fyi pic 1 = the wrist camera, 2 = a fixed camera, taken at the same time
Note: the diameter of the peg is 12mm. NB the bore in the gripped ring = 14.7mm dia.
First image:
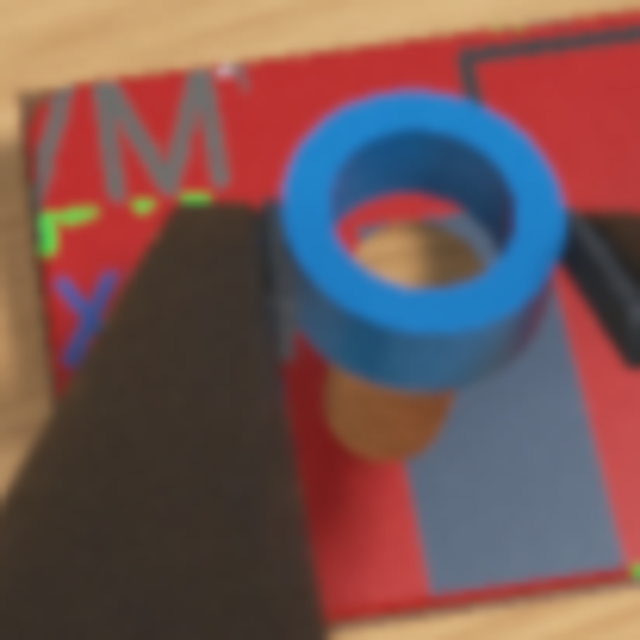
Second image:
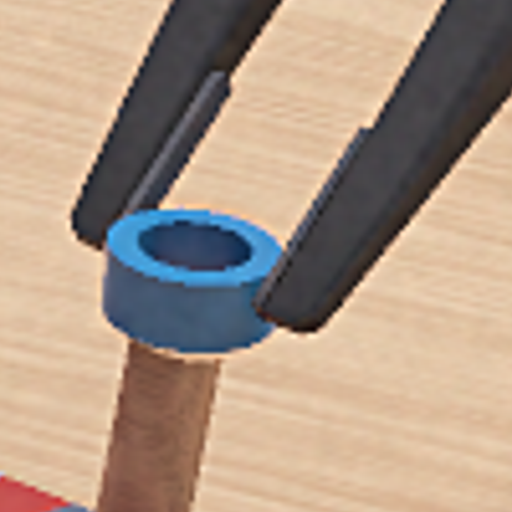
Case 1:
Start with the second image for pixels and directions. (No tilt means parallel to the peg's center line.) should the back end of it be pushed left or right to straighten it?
right
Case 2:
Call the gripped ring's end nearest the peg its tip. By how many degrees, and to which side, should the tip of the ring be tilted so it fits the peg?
6° to the left
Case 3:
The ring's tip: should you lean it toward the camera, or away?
toward
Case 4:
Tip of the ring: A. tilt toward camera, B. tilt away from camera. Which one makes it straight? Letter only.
A
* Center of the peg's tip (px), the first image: (418, 288)
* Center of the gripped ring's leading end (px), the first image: (413, 270)
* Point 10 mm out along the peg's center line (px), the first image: (431, 244)
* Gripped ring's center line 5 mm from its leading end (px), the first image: (418, 238)
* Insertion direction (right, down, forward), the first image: [0.02, 0.50, 0.86]
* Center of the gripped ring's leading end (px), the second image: (188, 315)
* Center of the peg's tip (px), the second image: (176, 344)
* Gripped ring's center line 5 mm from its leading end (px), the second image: (191, 279)
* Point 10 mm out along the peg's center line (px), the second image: (192, 268)
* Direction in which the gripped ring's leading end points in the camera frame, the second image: [-0.06, 0.95, 0.29]
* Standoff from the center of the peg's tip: 4.1 mm
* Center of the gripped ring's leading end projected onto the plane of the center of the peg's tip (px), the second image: (182, 346)
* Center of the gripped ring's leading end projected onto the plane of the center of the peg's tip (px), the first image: (408, 288)
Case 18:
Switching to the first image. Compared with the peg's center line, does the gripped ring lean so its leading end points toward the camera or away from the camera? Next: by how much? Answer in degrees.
Toward, 10°
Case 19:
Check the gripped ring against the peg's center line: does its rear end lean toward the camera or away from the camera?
Away
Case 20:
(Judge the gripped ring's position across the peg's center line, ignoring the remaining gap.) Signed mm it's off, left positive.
0.8 mm
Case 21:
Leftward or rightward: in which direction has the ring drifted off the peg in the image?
Leftward
